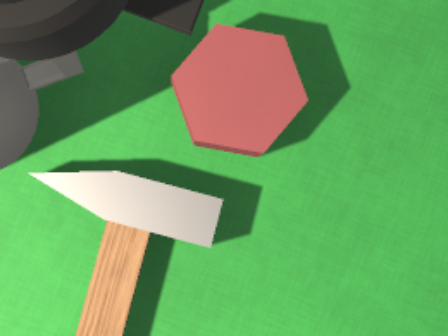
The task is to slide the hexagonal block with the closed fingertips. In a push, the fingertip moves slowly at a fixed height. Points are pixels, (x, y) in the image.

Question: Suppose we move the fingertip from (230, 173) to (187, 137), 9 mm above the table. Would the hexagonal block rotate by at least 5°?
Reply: Yes.
